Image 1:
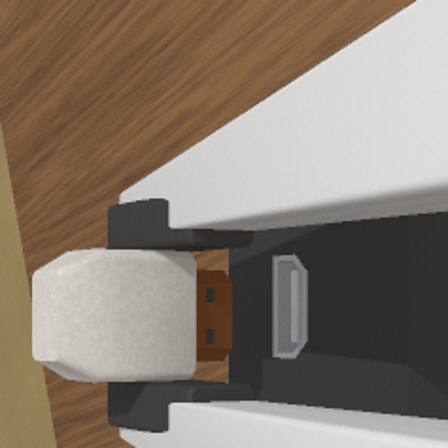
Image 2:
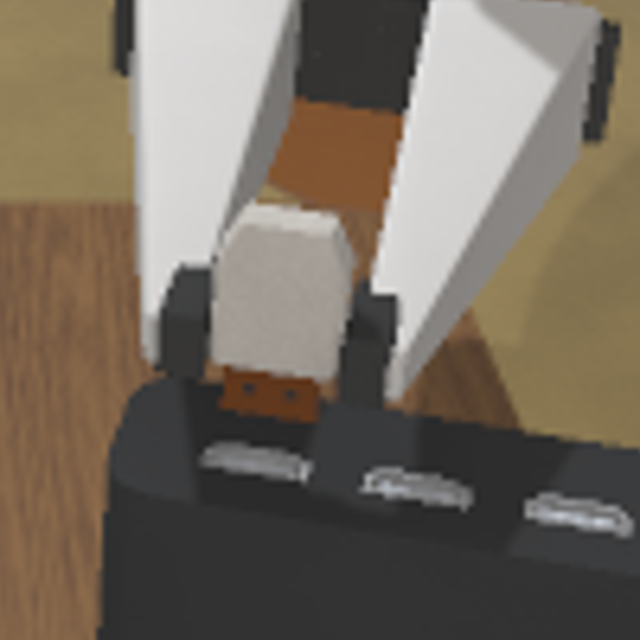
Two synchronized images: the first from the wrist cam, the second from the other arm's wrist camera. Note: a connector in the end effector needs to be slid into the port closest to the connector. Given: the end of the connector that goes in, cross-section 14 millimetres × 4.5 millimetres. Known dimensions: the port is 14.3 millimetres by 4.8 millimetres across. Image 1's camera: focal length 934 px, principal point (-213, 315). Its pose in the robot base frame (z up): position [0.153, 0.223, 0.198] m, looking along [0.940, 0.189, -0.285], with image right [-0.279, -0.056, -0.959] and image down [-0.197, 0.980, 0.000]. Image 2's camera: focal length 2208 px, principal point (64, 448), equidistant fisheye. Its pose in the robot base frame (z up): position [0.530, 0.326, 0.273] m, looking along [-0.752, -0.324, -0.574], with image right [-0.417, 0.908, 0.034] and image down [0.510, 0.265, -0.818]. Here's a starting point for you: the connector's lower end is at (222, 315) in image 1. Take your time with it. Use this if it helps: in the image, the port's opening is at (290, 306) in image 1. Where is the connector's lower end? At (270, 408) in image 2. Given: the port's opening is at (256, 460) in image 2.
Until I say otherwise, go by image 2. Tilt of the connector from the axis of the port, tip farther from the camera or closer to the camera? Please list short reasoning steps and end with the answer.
Tip at (270, 408)
30 mm back along its center line: (288, 229)
If it were straight, that would be at (288, 232)
The difference has a component of 2.9 px farther from the camera
At about 3.44 px/mm, that's 2.9 / 3.44 = 0.8 mm
Its back end leans asin(0.8 / 30) = 2° that way, so its tip points closer to the camera
Answer: closer
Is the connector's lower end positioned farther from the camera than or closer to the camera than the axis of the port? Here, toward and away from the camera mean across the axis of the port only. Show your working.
Image 2: tip at (270, 408), port at (256, 460)
Image 1: tip at (222, 315), port at (290, 306)
Let g be the gap along the axis, d the offset away from image 2's camera, and s the offset to the right in image 2
s ≈ 1.2 mm
In image 2 it looks 7.8 mm out along the axis: 0.82 g + 0.57 d = 7.8
In image 1 it looks 9.2 mm out along the axis: 0.71 g - 0.7 d - 0.08 s = 9.2
Solving: g = 11.0 mm, d = -2.1 mm
Answer: closer
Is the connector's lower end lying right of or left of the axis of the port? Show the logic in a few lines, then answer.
Tip at (270, 408), port at (256, 460)
Gap along the axis ≈ 11.0 mm
Pushed straight in, it lands at (263, 469)
Its miss has a component of 8.1 px right
Scale that way ≈ 6.62 px/mm
Offset = 8.1 / 6.62 = 1.2 mm
Answer: right
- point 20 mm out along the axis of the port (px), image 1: (182, 306)
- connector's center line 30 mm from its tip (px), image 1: (55, 315)
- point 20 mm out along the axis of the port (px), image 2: (268, 349)
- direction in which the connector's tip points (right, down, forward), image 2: [-0.04, 0.83, 0.55]
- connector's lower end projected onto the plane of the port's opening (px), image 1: (280, 315)
